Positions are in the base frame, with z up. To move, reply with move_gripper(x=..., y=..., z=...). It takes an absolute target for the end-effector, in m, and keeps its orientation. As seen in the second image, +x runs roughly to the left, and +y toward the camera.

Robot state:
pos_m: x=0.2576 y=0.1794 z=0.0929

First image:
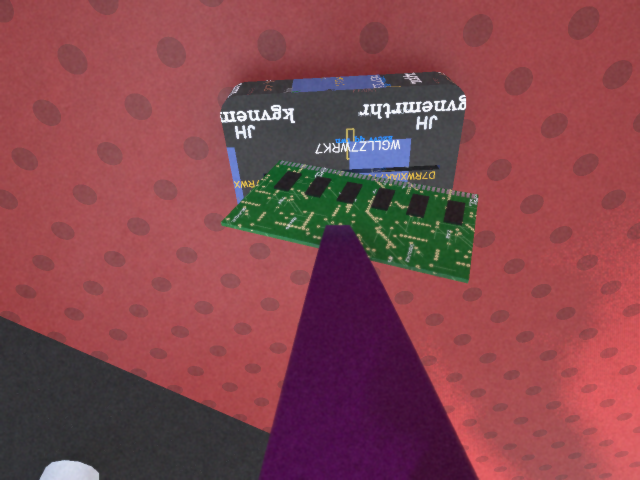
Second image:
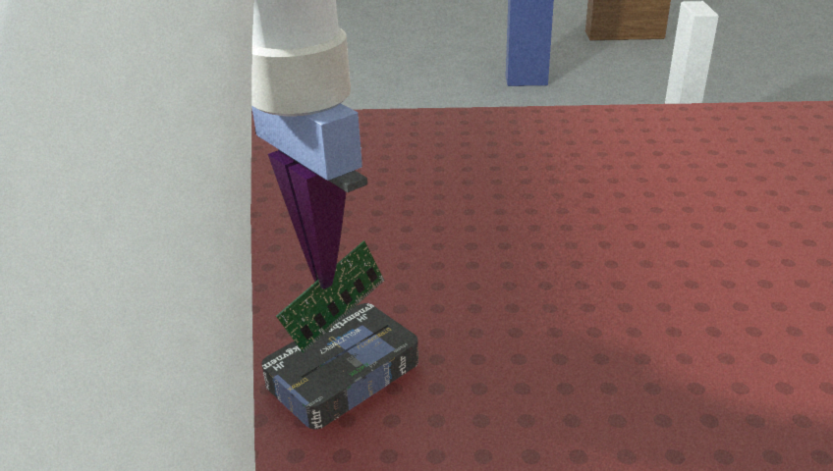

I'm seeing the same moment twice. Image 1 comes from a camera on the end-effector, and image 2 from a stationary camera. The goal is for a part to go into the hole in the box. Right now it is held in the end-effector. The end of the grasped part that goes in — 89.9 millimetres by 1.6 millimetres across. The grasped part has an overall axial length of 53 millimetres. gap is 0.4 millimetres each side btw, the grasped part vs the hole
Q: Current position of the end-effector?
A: x=0.2576 y=0.1794 z=0.0929

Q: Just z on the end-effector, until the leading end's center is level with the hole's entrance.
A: move_gripper(x=0.2576, y=0.1794, z=0.0660)
